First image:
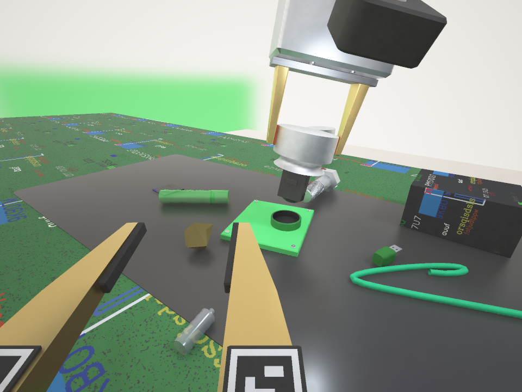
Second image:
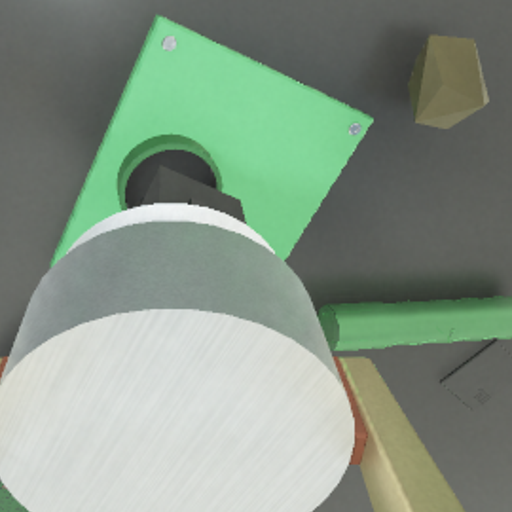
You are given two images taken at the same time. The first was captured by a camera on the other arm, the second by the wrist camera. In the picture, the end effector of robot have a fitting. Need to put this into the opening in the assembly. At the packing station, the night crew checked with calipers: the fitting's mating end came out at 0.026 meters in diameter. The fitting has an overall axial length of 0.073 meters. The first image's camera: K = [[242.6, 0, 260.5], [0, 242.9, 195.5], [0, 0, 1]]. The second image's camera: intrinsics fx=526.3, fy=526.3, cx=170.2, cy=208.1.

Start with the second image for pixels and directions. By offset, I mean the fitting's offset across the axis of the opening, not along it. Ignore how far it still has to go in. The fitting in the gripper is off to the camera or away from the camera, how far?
To the camera, 1.4 mm.
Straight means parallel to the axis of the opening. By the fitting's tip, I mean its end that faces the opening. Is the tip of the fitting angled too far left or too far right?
Too far right
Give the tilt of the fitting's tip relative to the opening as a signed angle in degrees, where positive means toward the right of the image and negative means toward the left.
+9.2°
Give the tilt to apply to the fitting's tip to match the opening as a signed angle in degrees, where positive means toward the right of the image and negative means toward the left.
-9.2°
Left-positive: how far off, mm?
3.4 mm
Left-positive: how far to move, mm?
-3.4 mm
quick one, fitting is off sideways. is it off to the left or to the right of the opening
to the left
